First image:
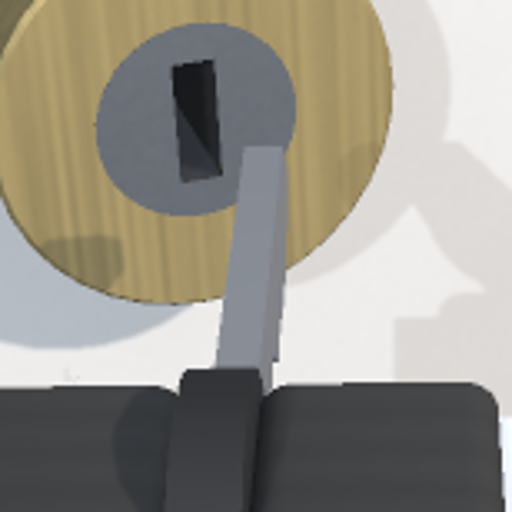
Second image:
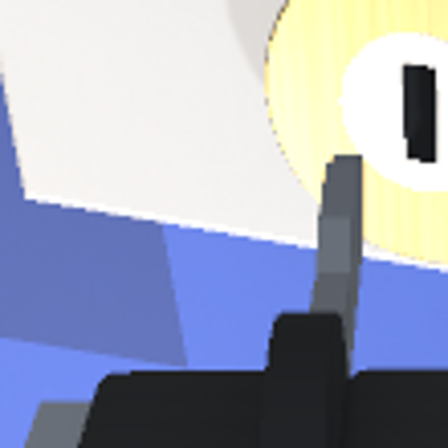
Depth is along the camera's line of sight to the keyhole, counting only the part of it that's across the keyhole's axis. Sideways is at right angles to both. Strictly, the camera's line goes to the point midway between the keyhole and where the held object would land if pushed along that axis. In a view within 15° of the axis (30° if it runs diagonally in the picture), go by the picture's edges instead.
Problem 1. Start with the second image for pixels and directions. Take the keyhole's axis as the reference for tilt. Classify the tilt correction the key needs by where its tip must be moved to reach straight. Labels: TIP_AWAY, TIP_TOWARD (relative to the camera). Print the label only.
TIP_TOWARD
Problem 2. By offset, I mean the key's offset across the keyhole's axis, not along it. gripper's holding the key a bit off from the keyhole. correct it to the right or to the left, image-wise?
to the right
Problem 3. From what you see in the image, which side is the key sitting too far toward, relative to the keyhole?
The left
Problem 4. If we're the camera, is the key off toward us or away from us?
away from us
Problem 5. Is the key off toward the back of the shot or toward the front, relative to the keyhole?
Toward the back
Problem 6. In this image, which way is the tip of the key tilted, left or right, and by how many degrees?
Left, 15 degrees
